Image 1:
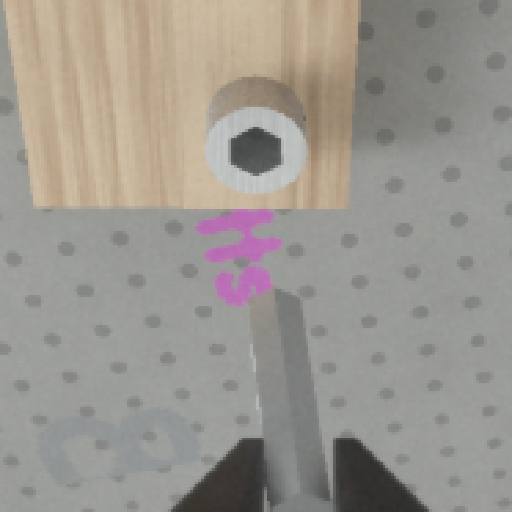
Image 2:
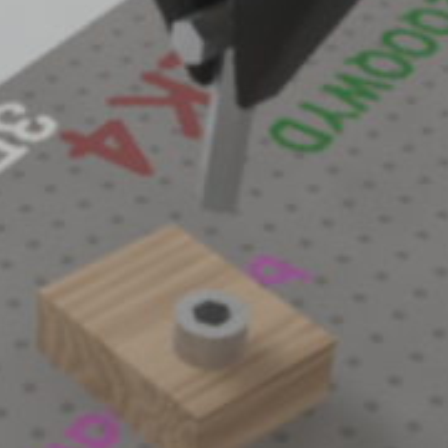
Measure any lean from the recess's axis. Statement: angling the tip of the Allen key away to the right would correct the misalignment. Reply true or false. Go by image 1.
true
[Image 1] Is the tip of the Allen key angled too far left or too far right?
Too far left
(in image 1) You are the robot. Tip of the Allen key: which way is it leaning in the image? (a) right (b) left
b
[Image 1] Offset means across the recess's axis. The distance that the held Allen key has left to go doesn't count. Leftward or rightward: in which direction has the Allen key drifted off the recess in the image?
Rightward
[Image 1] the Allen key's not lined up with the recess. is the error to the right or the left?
to the right
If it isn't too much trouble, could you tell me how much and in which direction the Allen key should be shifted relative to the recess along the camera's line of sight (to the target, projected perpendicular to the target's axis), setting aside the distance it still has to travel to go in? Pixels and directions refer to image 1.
3.8 mm toward the camera
